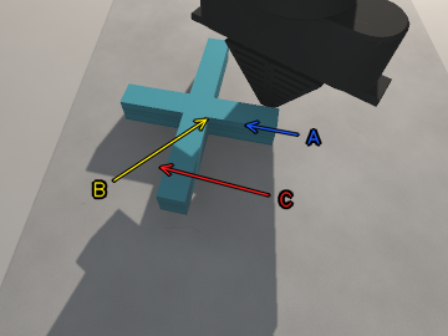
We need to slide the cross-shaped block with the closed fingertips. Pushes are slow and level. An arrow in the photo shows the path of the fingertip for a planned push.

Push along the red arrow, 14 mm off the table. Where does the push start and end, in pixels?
From (268, 195) to (161, 167)

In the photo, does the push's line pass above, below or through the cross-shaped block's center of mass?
Below it

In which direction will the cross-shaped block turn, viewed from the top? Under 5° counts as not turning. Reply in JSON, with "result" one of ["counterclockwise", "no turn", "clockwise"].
{"result": "clockwise"}
